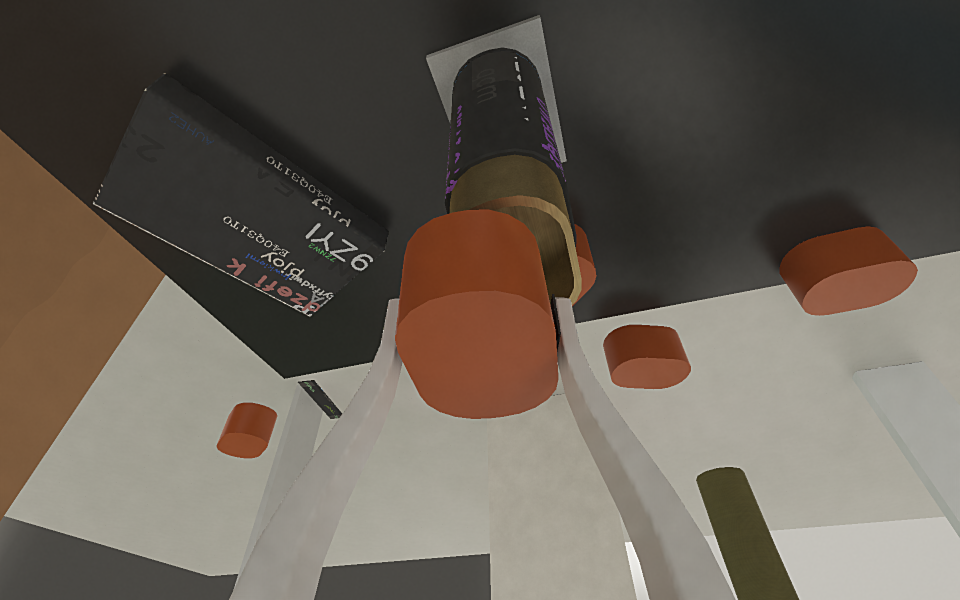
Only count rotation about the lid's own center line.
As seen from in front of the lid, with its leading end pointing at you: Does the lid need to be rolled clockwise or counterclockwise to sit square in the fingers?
Counterclockwise
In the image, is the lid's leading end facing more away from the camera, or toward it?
Away
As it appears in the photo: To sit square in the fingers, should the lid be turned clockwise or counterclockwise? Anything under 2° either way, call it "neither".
Clockwise
